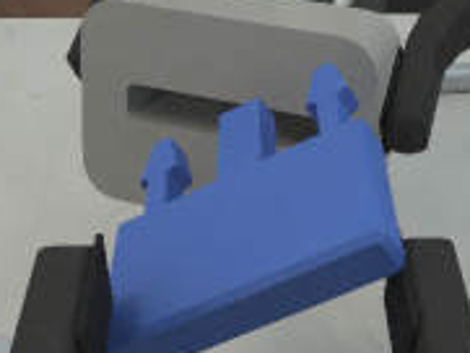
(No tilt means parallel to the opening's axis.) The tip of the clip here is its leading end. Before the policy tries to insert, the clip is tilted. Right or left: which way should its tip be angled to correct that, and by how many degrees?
Right, 19 degrees

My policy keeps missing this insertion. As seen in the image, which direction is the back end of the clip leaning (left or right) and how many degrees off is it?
Right, 19 degrees

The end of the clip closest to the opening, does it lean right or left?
It leans left.

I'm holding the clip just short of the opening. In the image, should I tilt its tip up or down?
Down

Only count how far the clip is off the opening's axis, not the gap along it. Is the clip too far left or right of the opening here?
right

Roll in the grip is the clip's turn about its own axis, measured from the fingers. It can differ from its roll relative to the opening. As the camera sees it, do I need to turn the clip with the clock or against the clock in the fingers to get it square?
with

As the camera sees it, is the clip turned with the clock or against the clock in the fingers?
against

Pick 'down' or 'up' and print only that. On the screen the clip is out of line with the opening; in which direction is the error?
up

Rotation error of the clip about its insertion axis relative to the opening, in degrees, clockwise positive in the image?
-30

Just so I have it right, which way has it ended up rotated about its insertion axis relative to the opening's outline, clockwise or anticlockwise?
Anticlockwise
